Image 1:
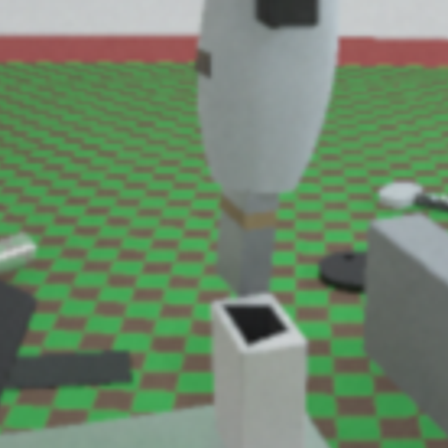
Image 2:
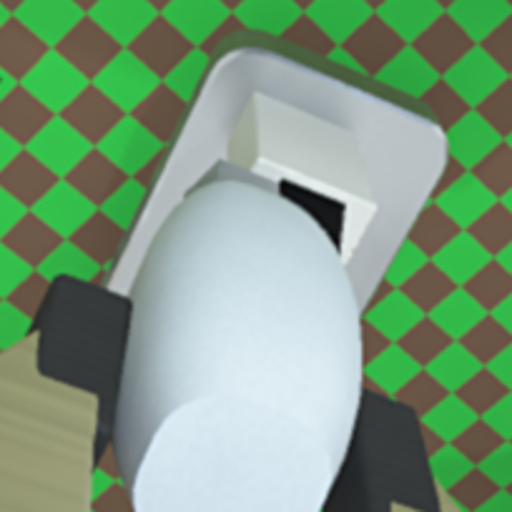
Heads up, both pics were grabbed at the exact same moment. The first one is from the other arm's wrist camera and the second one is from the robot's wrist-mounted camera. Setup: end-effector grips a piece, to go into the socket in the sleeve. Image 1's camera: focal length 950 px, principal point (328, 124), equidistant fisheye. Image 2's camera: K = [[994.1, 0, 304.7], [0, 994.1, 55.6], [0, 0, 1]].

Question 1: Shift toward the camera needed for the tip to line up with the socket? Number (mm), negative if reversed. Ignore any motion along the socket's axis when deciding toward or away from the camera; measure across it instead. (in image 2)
-6.6

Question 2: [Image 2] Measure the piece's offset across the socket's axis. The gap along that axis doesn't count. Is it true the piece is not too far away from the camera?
Yes

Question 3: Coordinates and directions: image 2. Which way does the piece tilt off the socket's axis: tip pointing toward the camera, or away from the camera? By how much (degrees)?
away, 8 degrees

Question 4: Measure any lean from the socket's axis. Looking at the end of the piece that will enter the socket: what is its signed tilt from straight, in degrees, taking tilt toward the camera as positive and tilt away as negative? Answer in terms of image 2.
-8°
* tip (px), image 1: (243, 285)
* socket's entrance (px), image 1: (257, 320)
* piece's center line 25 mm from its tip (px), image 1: (255, 165)
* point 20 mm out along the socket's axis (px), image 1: (256, 225)
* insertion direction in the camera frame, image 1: [-0.02, 0.96, 0.27]
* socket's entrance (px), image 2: (302, 214)
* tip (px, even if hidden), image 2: (239, 190)
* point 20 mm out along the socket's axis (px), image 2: (311, 279)
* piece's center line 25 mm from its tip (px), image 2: (238, 249)
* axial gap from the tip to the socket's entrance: 2.2 mm
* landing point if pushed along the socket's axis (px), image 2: (239, 184)
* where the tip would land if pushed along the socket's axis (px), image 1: (243, 294)
